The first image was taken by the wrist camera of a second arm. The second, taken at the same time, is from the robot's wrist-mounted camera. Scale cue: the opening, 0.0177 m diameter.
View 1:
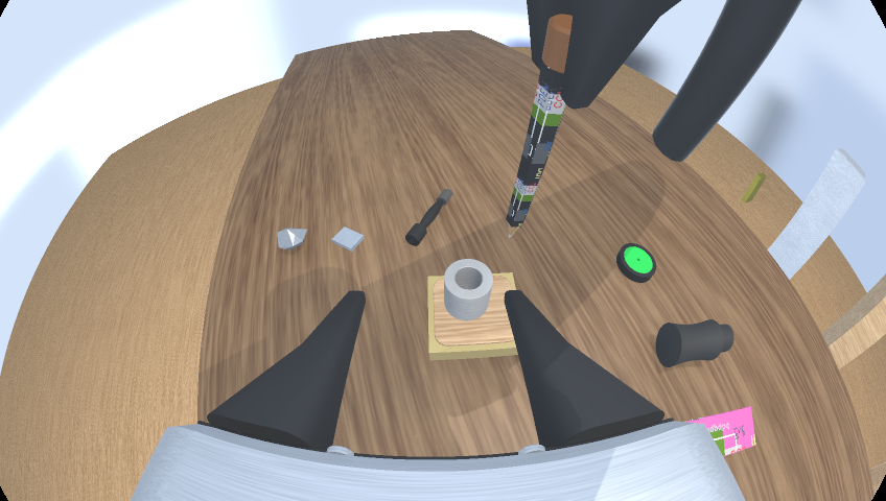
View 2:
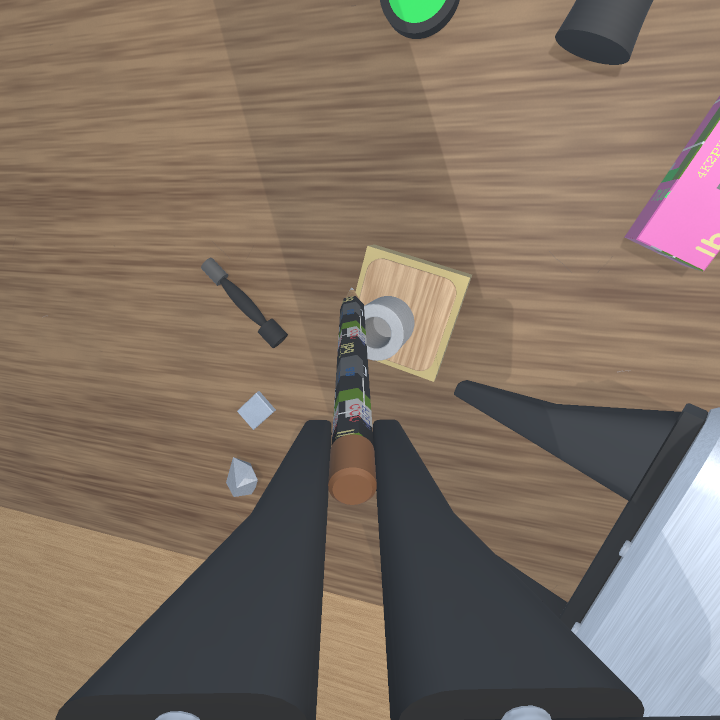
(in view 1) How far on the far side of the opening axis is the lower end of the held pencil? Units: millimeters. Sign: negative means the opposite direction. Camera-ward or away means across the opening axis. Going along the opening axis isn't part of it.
17.9
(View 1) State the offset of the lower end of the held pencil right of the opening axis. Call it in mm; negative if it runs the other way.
21.1
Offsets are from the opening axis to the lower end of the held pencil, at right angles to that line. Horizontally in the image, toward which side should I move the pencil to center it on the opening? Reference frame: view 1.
The left.
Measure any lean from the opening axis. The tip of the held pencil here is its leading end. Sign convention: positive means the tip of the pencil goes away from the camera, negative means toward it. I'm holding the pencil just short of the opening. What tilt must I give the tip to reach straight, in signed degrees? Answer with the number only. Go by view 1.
-21
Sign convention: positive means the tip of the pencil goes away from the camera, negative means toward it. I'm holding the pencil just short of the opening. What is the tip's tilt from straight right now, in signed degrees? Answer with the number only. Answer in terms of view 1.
21
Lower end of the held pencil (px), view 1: [509, 236]
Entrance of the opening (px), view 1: [468, 277]
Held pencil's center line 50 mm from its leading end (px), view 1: [522, 196]
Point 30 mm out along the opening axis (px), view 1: [471, 246]
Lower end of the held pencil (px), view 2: [351, 288]
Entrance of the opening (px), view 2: [375, 333]
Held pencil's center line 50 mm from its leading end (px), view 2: [352, 329]
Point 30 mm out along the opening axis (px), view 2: [357, 347]
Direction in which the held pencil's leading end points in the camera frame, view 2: [-0.02, -0.45, 0.89]
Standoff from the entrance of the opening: 24.4 mm
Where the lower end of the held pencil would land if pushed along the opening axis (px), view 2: [366, 282]
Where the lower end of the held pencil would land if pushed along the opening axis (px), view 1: [504, 261]
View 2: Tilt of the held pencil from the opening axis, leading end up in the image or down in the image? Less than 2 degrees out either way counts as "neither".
Up
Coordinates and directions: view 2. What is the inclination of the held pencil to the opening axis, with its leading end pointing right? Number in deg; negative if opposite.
-19
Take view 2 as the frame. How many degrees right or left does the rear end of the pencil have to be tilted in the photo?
19° left.
